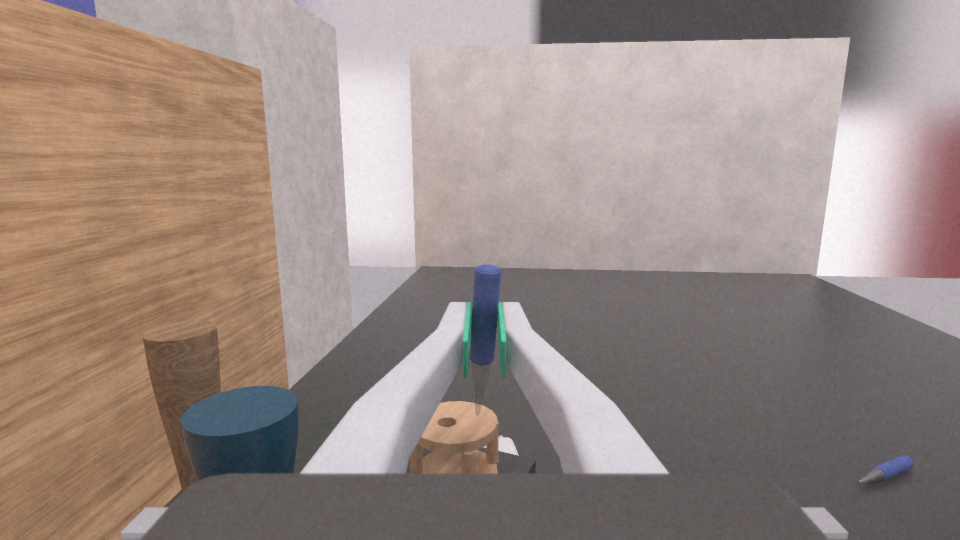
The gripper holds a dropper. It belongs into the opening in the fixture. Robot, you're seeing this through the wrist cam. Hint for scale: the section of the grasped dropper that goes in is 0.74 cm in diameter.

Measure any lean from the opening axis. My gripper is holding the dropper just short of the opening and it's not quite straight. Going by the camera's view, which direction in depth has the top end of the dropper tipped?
Toward the camera
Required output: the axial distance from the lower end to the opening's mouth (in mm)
10.3 mm
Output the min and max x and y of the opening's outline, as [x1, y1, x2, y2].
[437, 417, 456, 426]
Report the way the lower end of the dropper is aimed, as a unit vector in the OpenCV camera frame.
[-0.07, 0.95, 0.30]
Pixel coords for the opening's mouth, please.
(447, 422)
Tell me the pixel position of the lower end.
(477, 414)
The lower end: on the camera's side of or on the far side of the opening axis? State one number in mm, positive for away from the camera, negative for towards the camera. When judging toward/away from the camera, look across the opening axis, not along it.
-13.8
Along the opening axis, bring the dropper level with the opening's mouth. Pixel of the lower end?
(477, 439)
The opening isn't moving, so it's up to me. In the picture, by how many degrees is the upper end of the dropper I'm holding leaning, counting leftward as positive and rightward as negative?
-4°
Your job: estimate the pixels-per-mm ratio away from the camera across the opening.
1.2
